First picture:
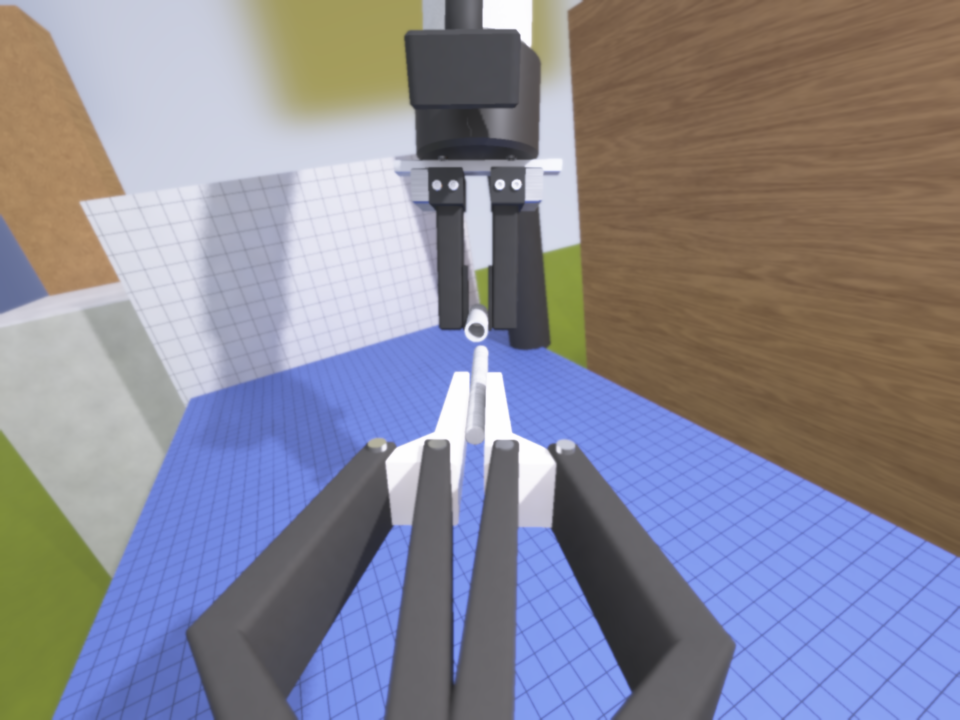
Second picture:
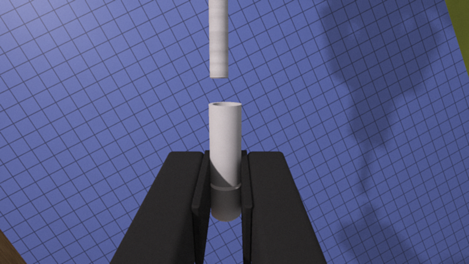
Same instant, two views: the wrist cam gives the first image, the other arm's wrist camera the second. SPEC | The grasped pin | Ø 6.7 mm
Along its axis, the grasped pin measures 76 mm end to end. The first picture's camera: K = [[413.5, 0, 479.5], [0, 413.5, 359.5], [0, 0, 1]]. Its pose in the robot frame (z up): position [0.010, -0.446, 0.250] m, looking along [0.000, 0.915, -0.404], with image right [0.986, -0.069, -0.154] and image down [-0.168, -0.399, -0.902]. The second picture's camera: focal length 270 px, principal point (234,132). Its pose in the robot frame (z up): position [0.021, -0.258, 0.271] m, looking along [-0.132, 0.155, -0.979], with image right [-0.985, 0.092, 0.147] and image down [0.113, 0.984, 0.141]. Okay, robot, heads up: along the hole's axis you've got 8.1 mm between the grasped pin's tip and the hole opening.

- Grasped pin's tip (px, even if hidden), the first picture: (480,352)
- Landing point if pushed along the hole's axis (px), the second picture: (219,100)
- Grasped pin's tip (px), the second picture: (219,78)
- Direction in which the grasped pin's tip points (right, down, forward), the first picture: [0.03, -0.36, 0.93]
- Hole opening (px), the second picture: (225,104)
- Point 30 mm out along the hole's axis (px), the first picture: (474,349)
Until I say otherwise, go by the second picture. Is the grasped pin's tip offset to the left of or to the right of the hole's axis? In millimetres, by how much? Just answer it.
Left, 2.0 mm
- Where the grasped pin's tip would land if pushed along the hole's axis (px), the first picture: (481,347)
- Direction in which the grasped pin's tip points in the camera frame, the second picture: [0.00, 0.98, 0.20]
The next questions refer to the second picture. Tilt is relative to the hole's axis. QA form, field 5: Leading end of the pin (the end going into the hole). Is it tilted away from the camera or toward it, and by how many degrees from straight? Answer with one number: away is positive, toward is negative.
-2°
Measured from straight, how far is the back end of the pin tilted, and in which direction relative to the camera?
2°, away from the camera
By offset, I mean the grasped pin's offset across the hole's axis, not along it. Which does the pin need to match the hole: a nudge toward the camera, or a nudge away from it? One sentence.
It needs a nudge toward the camera.
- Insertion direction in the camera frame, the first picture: [0.02, -0.32, 0.95]
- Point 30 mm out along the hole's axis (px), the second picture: (224,7)
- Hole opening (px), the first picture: (476,330)
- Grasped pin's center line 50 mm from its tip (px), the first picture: (477,398)
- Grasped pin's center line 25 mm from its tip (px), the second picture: (218,3)
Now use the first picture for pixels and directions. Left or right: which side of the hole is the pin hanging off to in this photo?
right
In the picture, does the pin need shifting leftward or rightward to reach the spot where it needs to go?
It needs shifting leftward.
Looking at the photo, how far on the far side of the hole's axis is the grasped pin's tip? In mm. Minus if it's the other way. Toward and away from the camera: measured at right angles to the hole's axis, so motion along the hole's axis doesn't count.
8.0
